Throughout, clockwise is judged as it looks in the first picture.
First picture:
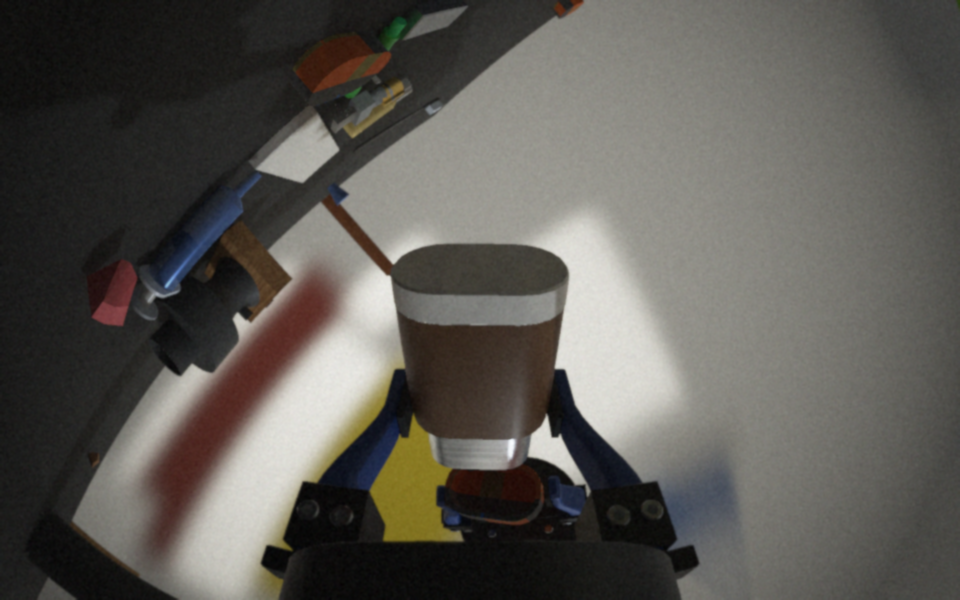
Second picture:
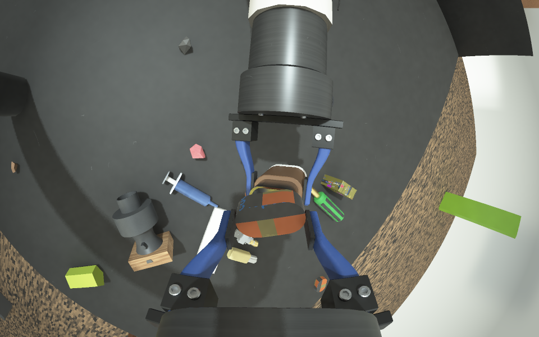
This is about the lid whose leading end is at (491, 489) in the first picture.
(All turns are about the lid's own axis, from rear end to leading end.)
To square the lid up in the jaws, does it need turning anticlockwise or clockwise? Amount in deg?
Anticlockwise, 12°
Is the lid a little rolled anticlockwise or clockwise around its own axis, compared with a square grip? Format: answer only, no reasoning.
Clockwise
